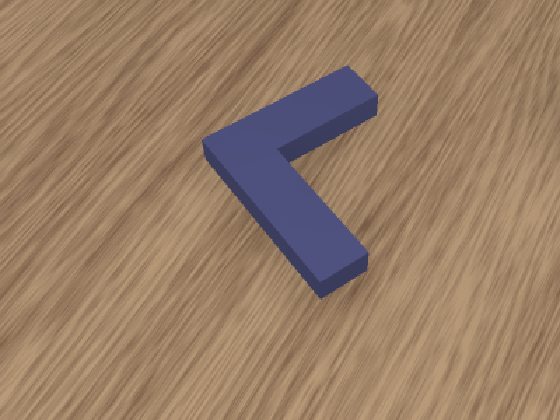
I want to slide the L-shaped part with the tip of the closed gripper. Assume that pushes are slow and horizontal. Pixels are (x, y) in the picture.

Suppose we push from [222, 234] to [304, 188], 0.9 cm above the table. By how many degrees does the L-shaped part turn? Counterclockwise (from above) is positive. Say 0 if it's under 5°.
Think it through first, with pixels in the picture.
In the picture, it goes mostly right.
The center of mass is at [294, 167].
The push's line passes below the center of mass.
Pushing right, below the center of mass, turns it counterclockwise.
Answer: 21
